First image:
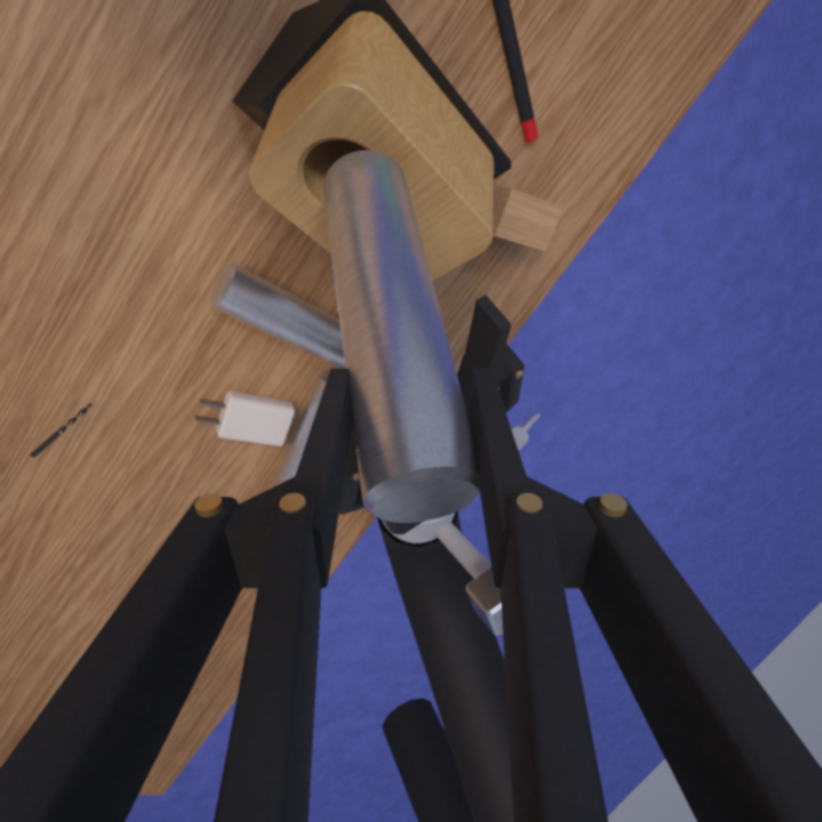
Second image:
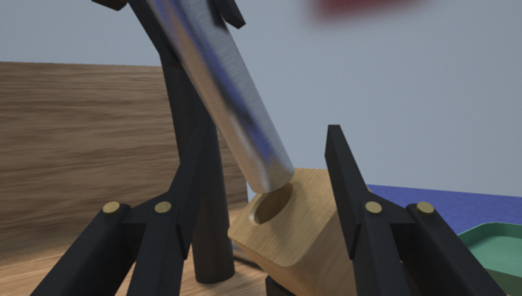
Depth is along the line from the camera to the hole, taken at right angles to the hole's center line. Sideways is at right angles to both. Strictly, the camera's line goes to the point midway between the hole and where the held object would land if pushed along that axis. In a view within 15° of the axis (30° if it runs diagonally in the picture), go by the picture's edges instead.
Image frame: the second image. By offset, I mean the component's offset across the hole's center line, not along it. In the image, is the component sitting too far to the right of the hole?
Yes
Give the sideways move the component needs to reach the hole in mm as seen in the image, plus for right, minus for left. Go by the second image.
-11 mm
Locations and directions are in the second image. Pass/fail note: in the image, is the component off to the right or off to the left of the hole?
Off to the right
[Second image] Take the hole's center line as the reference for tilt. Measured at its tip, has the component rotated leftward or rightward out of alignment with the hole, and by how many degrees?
Leftward, 13°
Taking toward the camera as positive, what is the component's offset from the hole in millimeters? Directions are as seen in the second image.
-1 mm
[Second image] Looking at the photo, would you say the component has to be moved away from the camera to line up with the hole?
No
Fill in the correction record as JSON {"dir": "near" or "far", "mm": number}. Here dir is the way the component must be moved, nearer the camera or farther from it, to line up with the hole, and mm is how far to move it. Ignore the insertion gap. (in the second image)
{"dir": "near", "mm": 1}
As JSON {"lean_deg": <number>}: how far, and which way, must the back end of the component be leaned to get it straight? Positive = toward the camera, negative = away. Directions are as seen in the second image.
{"lean_deg": -6}
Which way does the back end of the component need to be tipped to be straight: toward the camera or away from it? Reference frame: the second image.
The back end needs to be tipped away from the camera.
